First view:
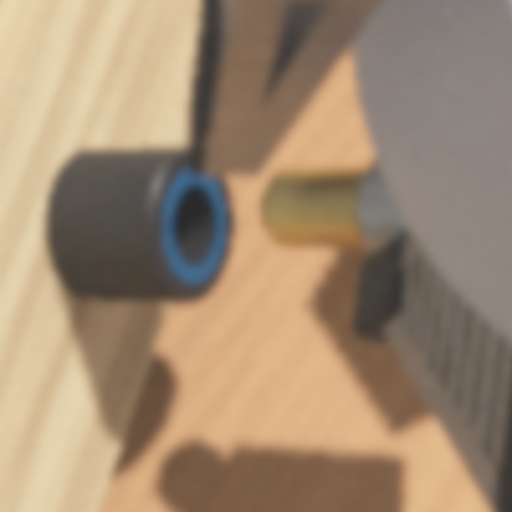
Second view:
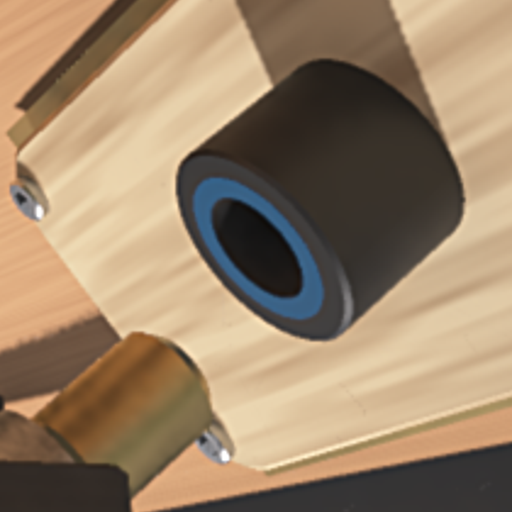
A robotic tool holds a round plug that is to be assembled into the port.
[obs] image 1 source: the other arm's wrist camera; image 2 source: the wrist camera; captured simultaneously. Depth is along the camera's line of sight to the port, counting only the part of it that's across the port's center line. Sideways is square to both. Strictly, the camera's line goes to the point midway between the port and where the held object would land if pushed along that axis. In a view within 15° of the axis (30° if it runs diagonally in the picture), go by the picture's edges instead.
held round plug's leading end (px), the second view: (179, 370)
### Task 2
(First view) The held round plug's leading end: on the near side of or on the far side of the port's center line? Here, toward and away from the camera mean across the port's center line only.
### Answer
near side
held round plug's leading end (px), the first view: (274, 207)
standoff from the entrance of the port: 12.1 mm
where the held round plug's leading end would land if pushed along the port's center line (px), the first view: (182, 206)
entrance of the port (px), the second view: (256, 247)
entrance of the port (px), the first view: (194, 225)
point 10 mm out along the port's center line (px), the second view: (173, 318)
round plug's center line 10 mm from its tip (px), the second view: (90, 449)
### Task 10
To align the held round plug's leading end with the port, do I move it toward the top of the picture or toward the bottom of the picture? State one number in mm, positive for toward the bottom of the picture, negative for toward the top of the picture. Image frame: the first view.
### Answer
2.1
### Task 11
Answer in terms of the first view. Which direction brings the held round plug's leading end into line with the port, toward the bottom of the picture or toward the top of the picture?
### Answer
down
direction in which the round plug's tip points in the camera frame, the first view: [-0.78, -0.06, 0.62]
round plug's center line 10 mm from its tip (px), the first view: (354, 207)
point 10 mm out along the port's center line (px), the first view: (269, 226)
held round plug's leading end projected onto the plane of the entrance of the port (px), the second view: (280, 282)
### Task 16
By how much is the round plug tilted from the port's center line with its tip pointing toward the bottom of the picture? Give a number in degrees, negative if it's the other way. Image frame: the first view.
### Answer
0
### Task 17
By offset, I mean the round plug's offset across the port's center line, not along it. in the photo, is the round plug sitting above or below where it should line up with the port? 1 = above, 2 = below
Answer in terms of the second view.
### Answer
2
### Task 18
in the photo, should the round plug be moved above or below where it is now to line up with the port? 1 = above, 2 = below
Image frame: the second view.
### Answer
1
